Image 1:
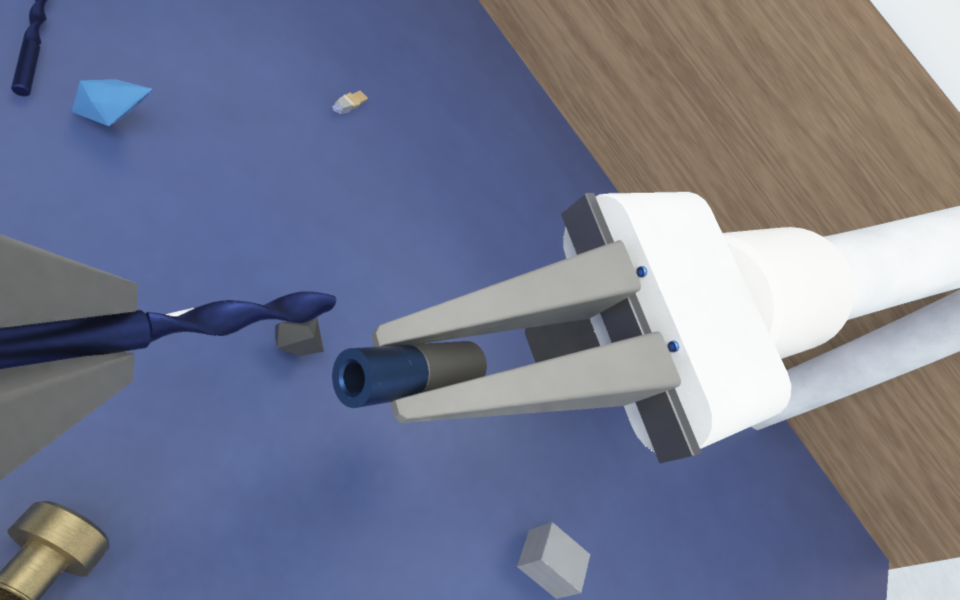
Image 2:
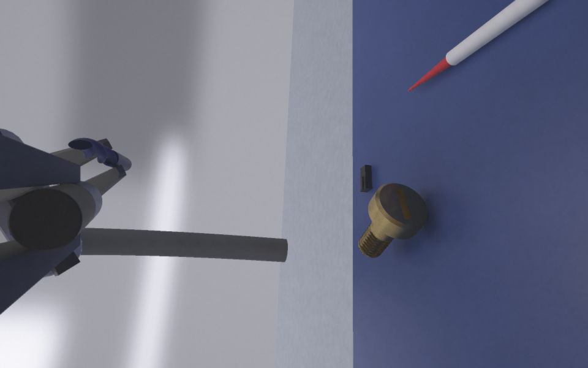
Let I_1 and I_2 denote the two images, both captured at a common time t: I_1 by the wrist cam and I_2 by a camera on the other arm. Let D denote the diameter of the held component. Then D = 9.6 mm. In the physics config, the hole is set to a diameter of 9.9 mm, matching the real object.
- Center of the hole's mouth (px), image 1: (351, 378)
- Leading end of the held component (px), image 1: (328, 303)
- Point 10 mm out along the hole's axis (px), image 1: (325, 381)
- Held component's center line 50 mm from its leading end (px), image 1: (159, 326)
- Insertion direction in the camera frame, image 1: [0.59, 0.02, 0.81]
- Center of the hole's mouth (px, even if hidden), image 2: (78, 201)
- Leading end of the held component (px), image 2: (80, 144)
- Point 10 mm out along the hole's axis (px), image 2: (82, 199)
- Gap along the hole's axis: 0.8 mm
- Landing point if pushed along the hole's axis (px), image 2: (80, 144)
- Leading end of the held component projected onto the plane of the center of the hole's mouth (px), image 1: (330, 303)
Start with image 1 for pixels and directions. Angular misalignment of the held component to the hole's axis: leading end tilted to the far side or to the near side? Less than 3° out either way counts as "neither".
Near side
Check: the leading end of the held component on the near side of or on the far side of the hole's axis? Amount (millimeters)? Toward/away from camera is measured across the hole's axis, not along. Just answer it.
Far side, 8.6 mm
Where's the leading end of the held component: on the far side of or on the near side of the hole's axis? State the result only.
Far side
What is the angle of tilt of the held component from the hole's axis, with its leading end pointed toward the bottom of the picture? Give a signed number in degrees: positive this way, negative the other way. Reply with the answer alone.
-7
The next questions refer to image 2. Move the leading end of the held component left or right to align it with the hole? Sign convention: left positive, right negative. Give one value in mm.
1.1
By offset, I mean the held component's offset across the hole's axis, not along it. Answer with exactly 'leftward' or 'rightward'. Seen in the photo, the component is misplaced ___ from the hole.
rightward
